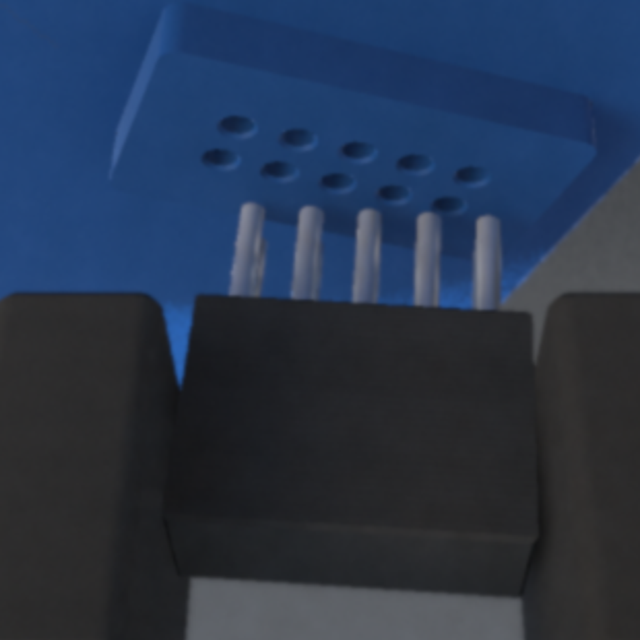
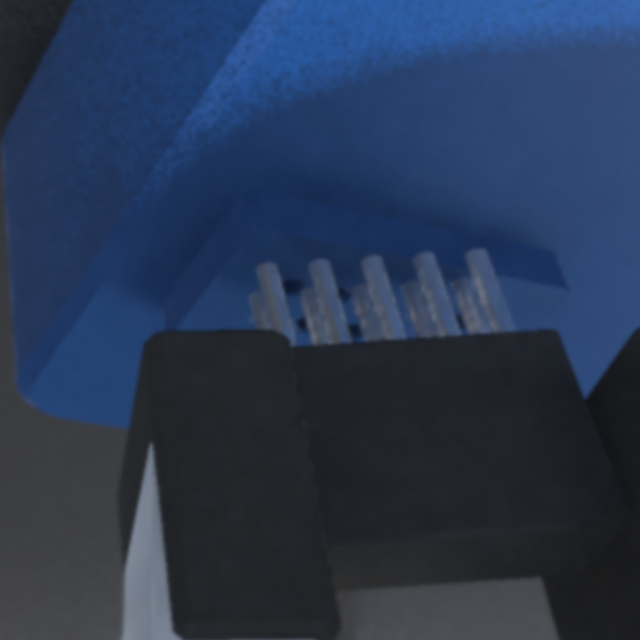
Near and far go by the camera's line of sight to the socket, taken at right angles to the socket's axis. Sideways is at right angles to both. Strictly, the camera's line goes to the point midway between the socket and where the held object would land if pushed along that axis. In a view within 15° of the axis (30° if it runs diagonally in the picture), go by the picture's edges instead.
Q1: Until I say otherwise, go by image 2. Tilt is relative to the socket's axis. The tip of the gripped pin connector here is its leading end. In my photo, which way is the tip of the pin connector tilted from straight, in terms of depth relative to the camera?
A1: Toward the camera

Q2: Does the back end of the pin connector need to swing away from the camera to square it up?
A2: No

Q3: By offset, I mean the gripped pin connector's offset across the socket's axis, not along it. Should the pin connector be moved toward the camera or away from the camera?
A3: away from the camera

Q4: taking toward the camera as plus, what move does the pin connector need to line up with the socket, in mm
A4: -6 mm

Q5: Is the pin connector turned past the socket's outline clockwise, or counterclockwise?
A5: counterclockwise
